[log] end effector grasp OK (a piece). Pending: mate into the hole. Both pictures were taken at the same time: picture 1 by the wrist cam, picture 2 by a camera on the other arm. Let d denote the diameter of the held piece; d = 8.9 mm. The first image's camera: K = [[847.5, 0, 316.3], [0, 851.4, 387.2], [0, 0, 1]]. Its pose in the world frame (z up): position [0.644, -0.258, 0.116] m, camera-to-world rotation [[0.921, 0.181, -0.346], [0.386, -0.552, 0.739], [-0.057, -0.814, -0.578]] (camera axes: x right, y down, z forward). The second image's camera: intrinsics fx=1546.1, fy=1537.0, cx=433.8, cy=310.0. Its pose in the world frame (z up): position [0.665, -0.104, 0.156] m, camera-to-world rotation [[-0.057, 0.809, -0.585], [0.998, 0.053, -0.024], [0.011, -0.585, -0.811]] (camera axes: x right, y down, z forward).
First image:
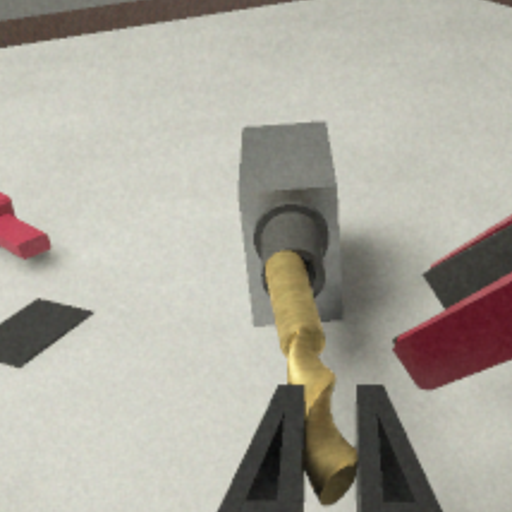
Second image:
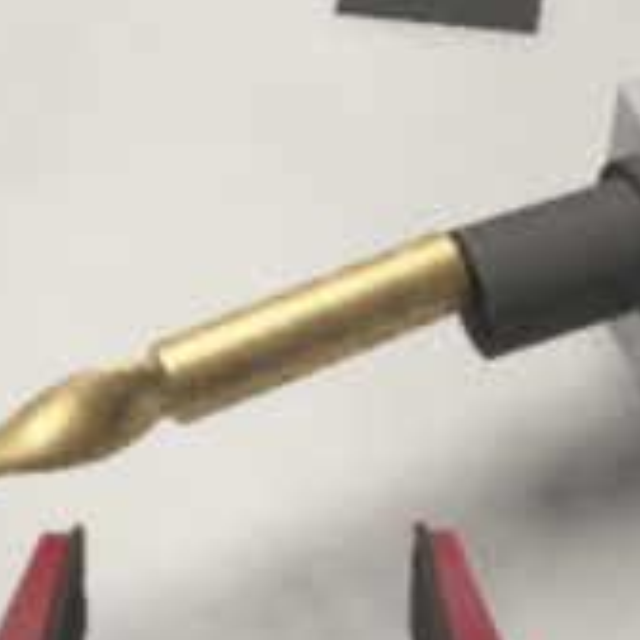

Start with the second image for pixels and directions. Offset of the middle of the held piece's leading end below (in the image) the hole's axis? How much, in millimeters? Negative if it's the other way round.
-3.2
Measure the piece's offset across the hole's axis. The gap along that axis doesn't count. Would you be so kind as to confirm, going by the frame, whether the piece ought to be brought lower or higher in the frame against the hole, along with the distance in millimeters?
Lower, 3.2 mm
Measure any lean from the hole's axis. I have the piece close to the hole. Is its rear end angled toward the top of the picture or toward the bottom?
Bottom
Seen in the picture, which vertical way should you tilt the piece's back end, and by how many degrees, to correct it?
Up, 4°
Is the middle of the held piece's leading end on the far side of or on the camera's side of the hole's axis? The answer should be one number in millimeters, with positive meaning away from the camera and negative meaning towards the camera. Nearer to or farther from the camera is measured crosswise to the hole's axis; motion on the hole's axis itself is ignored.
-1.5
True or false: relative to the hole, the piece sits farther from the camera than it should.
False
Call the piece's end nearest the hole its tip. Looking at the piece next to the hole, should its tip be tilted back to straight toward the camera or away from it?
Its tip should be tilted back toward the camera.
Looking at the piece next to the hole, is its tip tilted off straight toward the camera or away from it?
Its tip is tilted off away from the camera.
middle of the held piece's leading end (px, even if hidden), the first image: [284, 267]
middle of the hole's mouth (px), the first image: [293, 277]
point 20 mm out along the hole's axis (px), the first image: [295, 323]
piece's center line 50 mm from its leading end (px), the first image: [315, 396]
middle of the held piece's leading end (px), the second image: [458, 267]
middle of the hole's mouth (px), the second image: [468, 295]
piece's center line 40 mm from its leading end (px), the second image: [95, 414]
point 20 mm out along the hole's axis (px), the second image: [288, 353]
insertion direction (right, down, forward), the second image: [0.93, -0.30, 0.23]
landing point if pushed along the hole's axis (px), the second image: [462, 265]
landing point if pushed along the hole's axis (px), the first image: [284, 266]
